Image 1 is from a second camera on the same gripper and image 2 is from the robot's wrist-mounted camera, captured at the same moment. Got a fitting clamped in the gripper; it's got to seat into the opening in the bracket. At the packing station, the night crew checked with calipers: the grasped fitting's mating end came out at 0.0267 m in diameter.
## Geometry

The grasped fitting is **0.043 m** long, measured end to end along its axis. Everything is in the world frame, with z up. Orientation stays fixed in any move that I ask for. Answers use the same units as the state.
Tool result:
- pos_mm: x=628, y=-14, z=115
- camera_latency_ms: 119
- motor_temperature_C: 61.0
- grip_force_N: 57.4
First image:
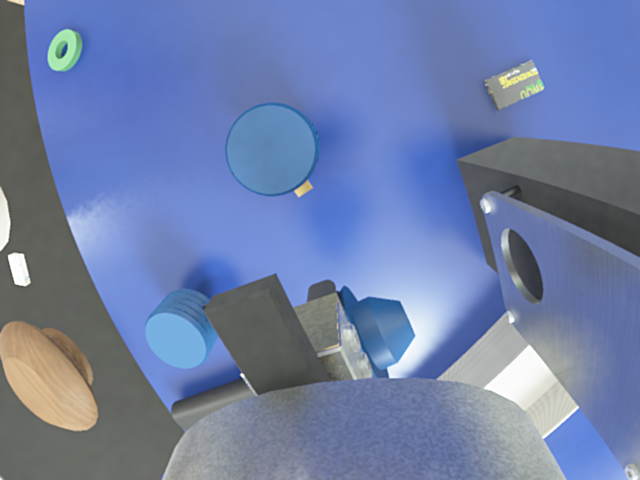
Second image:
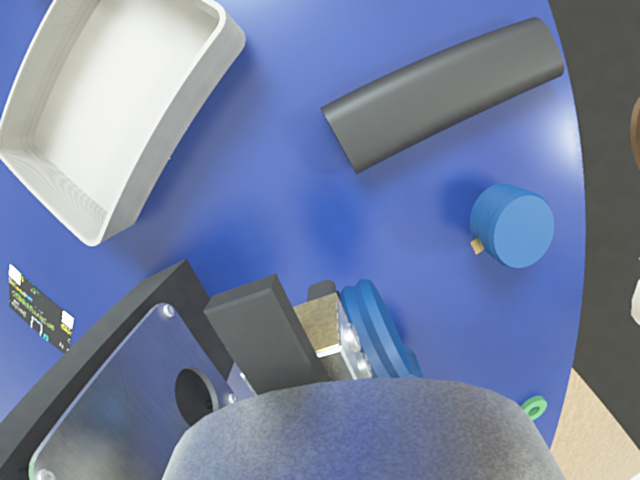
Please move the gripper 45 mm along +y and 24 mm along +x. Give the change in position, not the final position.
x=24, y=45, z=0
